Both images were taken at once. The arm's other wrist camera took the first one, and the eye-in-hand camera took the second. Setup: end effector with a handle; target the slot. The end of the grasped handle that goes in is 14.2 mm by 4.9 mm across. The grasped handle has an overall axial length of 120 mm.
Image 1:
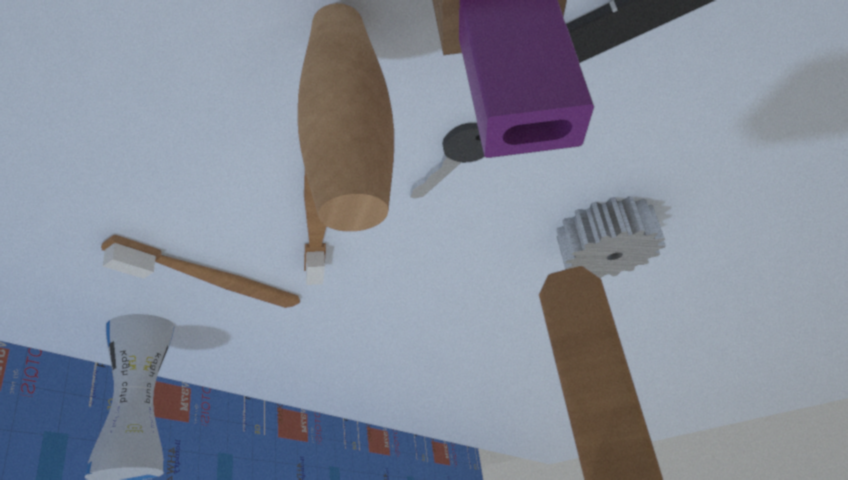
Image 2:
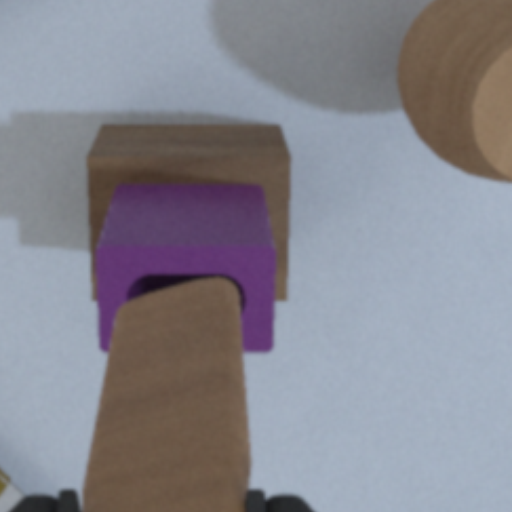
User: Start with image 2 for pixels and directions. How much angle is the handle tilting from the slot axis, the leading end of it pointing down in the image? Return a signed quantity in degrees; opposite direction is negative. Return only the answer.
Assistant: -1.6

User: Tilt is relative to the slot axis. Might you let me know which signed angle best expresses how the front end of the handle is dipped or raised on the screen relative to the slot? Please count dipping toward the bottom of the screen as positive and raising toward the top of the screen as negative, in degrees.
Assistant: -1.6°
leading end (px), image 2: [177, 298]
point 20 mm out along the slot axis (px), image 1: [556, 202]
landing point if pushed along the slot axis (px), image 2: [182, 231]

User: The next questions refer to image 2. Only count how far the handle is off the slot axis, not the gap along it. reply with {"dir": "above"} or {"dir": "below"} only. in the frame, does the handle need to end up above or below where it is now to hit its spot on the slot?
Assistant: {"dir": "below"}
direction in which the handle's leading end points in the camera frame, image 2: [0.00, -0.44, 0.90]

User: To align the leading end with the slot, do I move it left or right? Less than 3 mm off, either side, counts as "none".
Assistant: none
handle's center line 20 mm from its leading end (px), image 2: [173, 360]
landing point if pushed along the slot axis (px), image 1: [534, 156]
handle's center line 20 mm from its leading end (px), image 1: [588, 355]
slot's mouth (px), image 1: [537, 132]

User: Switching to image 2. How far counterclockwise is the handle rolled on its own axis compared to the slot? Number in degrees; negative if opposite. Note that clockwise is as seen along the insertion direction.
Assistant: 16.1

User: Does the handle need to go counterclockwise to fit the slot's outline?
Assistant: No
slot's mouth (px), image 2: [186, 300]
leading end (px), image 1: [565, 272]
